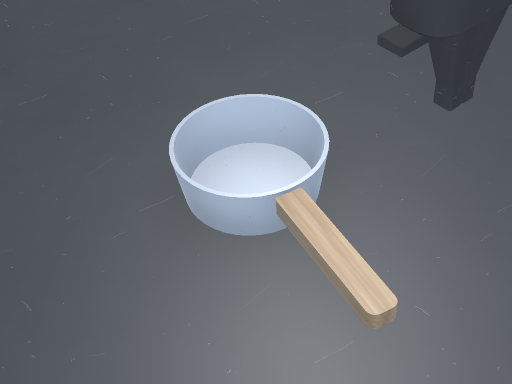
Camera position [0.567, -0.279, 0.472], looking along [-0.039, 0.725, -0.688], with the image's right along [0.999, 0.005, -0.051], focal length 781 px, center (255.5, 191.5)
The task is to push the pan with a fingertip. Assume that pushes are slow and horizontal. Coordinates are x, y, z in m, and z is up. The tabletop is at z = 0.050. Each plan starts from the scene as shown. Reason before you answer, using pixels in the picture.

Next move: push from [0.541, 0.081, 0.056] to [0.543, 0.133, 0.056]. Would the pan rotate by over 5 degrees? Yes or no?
Center of mass: [257, 177]
Path: [252, 269] to [254, 216]
Looking along the push, its line passes 0.001 m left of the center of mass.
That leaves almost no lever to turn it.
Answer: No

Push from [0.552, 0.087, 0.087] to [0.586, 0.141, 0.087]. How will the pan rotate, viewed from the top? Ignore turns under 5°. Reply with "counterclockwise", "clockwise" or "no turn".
Center of mass: [257, 177]
Path: [265, 231] to [311, 175]
Looking along the push, its line passes 0.046 m right of the center of mass.
Pushing on the right turns it counterclockwise.
Answer: counterclockwise

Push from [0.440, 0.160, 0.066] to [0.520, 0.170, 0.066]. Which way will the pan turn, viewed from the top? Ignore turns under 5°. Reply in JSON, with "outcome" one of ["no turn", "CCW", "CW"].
Center of mass: [257, 177]
Path: [121, 187] to [226, 174]
Looking along the push, its line passes 0.011 m left of the center of mass.
Pushing on the left turns it clockwise.
Answer: {"outcome": "CW"}
